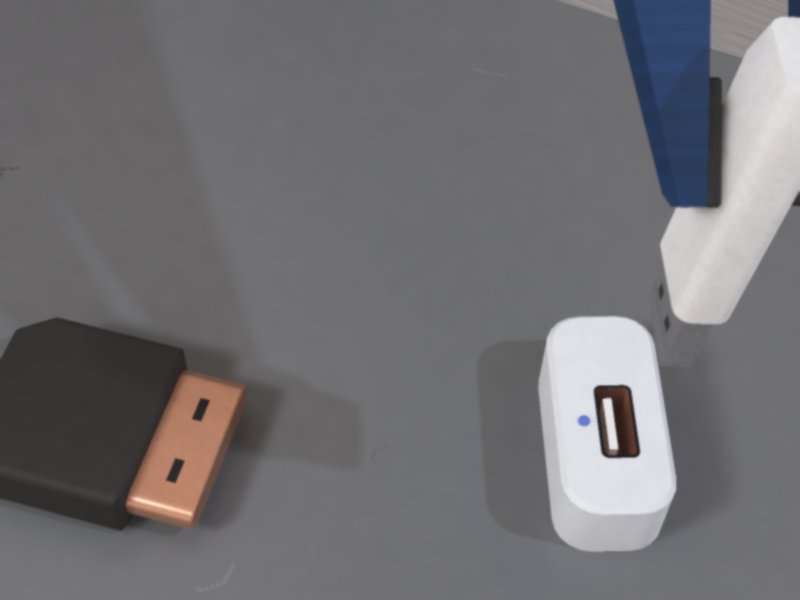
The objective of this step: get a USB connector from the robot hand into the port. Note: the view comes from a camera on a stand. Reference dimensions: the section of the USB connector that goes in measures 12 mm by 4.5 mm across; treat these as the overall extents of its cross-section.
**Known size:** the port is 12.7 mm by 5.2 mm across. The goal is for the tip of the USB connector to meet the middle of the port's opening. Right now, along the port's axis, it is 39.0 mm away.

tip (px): (668, 331)
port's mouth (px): (616, 421)
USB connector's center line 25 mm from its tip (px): (723, 219)
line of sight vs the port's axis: 32°
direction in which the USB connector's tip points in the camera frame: [-0.12, 0.58, 0.81]
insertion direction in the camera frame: [-0.03, 0.58, 0.82]
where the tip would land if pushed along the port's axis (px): (625, 465)
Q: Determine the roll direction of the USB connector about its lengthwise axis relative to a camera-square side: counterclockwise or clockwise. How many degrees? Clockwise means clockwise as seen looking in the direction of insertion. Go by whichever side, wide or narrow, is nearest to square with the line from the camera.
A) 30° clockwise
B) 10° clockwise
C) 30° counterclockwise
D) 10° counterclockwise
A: C
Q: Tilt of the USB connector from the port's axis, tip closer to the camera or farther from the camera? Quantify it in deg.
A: 2° closer
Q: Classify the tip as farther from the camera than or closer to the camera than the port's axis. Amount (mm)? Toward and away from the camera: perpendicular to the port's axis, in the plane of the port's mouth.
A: 7.6 mm closer
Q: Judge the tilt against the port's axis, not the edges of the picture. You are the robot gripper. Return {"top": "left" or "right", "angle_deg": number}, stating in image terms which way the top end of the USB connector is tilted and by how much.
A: {"top": "right", "angle_deg": 5}
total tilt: 6°
